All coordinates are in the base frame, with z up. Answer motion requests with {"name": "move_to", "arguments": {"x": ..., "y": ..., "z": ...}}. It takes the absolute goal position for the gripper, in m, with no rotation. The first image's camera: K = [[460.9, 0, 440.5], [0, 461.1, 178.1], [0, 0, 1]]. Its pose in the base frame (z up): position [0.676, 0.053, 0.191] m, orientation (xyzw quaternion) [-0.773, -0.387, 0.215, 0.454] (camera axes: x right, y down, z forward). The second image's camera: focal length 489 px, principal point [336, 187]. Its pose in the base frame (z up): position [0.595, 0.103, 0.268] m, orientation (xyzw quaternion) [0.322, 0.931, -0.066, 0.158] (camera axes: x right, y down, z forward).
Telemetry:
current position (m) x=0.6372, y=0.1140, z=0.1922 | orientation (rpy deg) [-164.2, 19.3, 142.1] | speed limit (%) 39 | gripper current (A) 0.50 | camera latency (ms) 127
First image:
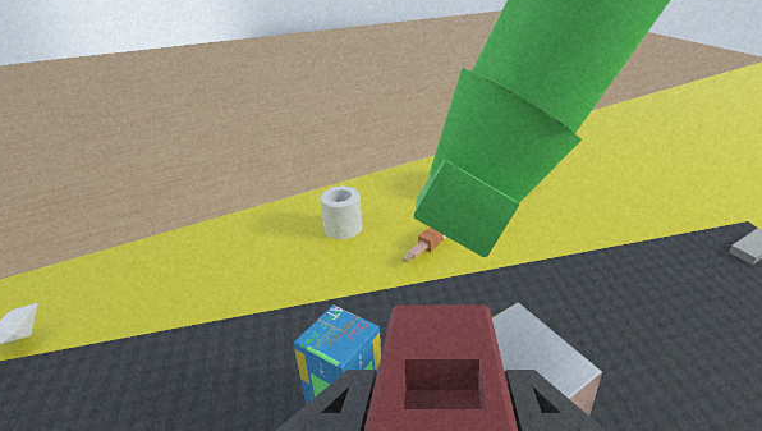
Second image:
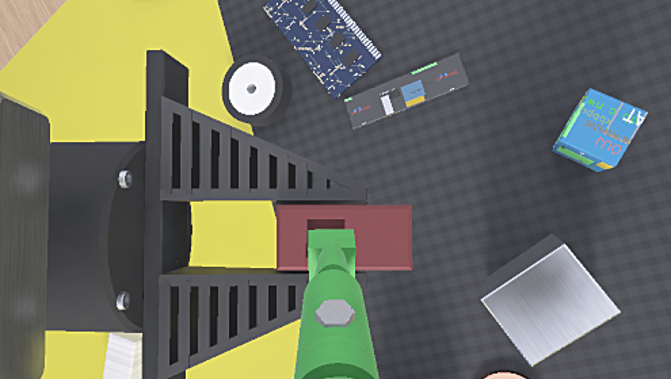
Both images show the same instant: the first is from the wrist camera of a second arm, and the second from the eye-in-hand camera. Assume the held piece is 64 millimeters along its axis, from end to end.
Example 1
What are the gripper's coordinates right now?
x=0.6372, y=0.1140, z=0.1922
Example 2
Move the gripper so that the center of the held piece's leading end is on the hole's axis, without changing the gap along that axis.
{"name": "move_to", "arguments": {"x": 0.6382, "y": 0.1123, "z": 0.1928}}
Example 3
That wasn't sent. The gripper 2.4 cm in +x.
{"name": "move_to", "arguments": {"x": 0.6612, "y": 0.1140, "z": 0.1922}}
